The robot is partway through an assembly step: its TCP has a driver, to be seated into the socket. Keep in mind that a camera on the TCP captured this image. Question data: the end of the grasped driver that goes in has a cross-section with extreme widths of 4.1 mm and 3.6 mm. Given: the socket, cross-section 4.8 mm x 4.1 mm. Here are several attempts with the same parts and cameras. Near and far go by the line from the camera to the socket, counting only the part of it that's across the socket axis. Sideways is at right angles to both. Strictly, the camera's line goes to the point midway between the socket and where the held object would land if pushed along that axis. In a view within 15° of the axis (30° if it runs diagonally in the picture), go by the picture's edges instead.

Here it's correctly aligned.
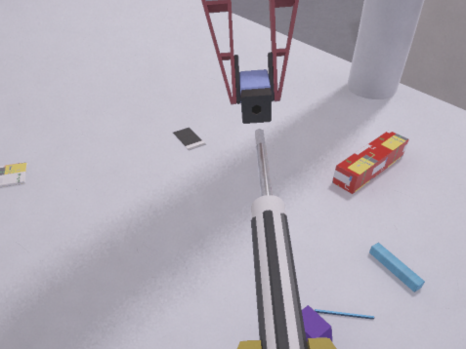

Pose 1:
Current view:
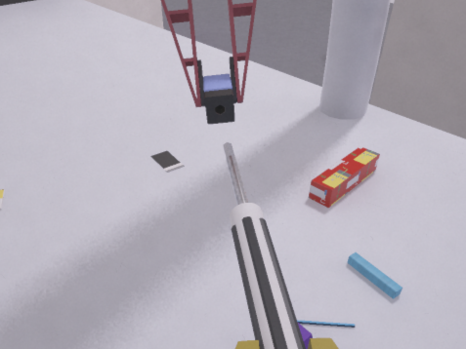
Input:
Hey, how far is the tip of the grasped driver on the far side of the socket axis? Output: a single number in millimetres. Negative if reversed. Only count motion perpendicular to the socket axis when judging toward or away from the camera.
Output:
4.5
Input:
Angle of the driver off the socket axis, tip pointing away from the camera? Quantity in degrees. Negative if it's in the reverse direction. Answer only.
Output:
-1
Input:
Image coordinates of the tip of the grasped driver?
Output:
(227, 145)

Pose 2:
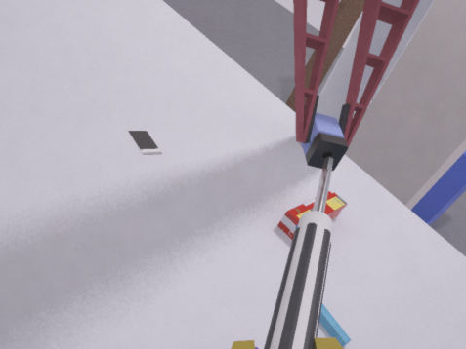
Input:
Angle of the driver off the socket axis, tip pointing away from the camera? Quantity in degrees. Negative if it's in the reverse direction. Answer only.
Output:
13
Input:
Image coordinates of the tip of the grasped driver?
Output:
(329, 160)
